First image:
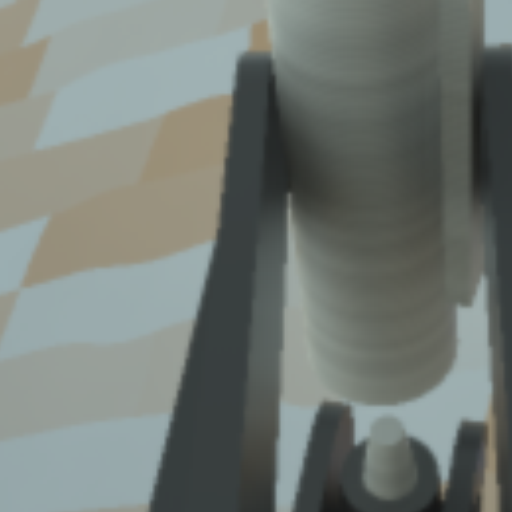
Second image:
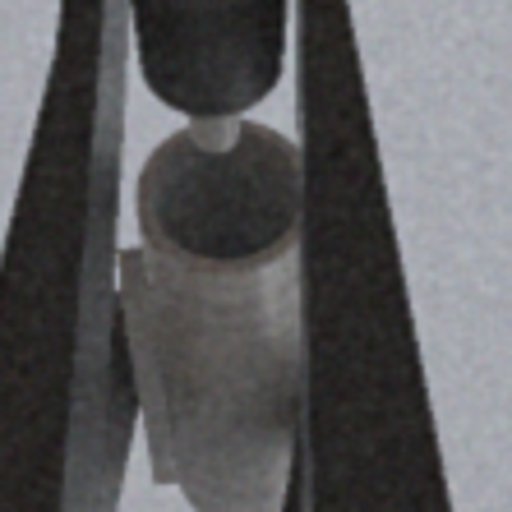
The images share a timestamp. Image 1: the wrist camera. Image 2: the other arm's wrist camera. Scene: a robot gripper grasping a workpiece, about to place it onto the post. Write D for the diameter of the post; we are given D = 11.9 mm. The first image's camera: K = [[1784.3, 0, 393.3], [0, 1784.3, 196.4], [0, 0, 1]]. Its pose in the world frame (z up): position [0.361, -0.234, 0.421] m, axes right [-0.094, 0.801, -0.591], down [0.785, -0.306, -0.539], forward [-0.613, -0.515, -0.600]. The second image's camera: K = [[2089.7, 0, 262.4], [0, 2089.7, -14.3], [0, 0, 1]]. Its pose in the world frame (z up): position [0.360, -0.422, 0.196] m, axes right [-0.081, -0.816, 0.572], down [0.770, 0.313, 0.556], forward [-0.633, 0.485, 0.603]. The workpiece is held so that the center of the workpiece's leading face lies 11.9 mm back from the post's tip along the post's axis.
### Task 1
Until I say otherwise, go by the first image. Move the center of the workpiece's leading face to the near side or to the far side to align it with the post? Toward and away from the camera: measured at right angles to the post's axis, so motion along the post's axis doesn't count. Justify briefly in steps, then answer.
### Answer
The first image: leading end at (382,346), post at (387,430)
The second image: leading end at (225,192), post at (215,134)
Let g be the gap along the axis, d the offset away from the first image's camera, and s the offset to the right in the first image
s ≈ 0.1 mm
In the first image it looks 8.3 mm out along the axis: 0.51 g + 0.86 d = 8.3
In the second image it looks 4.9 mm out along the axis: 0.58 g - 0.78 d - 0.23 s = 4.9
Solving: g = 11.9 mm, d = 2.6 mm
=> Near side
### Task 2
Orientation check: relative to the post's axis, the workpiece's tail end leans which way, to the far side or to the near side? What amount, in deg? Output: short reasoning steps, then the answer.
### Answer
If it were straight, the workpiece would be seen about 33° from end-on
It's seen about 38° from end-on
Its tail end leans 38 - 33 = 5° to the far side, so its leading end points to the near side
=> 5 deg to the far side
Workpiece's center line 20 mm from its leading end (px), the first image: (373,211)
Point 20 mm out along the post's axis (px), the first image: (379,321)
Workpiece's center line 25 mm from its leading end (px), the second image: (236,327)
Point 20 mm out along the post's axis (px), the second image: (221,271)
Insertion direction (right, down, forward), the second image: [-0.01, -0.64, -0.77]
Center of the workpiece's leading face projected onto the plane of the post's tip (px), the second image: (222,107)
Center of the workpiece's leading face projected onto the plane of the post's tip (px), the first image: (386,409)
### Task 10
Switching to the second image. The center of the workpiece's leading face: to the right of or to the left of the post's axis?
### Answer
Right
